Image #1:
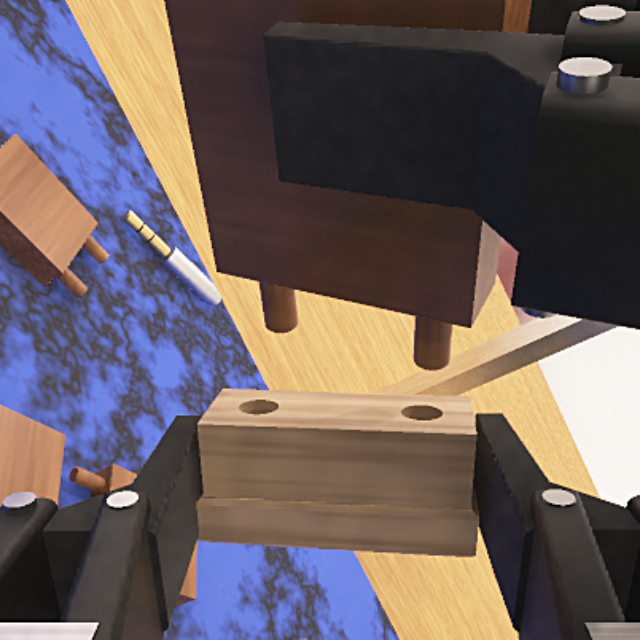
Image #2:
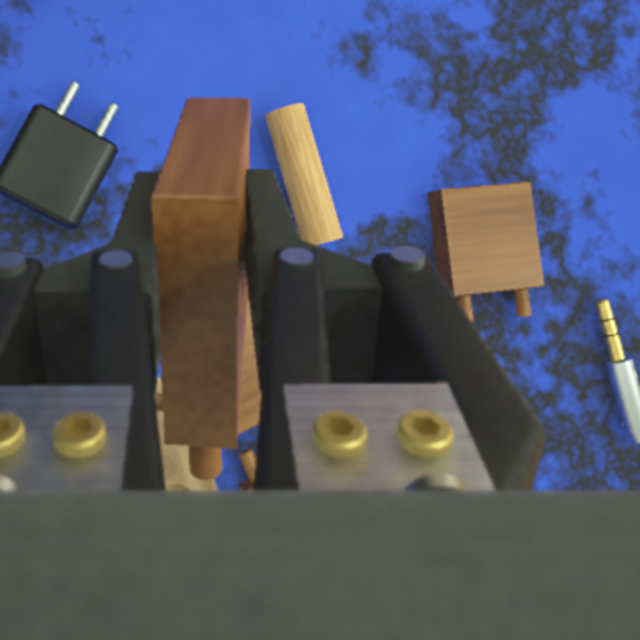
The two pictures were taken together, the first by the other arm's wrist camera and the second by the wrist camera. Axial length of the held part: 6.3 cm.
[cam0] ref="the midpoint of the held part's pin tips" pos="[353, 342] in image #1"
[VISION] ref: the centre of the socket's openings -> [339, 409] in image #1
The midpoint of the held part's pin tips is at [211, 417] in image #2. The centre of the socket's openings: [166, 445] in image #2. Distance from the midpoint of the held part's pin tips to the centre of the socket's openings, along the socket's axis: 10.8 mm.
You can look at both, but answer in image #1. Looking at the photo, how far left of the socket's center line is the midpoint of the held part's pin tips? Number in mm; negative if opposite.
-2.7
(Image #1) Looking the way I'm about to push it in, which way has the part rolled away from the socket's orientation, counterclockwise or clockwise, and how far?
Clockwise, 19°.
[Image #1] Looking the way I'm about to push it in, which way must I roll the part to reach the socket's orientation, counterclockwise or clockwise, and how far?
Counterclockwise, 19°.
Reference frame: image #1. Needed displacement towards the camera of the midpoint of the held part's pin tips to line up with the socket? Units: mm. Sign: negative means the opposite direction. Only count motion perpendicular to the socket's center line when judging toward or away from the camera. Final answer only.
6.0
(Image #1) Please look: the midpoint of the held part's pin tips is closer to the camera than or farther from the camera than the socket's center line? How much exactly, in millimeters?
Farther, 6.0 mm
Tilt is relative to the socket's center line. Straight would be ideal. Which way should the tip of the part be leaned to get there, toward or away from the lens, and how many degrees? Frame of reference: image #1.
Toward the lens, 22°
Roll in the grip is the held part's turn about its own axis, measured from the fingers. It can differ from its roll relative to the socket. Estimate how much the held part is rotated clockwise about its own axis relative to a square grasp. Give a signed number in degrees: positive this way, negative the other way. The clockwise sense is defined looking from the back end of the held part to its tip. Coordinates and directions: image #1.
6
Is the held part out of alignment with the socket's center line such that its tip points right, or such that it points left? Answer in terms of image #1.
Right
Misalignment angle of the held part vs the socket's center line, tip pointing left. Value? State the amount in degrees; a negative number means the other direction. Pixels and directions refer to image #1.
-2
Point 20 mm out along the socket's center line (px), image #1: [339, 300]
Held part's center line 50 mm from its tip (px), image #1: [342, 43]
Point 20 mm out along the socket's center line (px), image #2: [197, 372]
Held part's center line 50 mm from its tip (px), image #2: [209, 206]
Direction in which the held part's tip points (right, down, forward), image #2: [0.04, 0.88, 0.47]
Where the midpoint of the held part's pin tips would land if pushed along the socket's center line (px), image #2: [194, 455]
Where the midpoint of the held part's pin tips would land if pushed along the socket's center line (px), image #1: [353, 398]
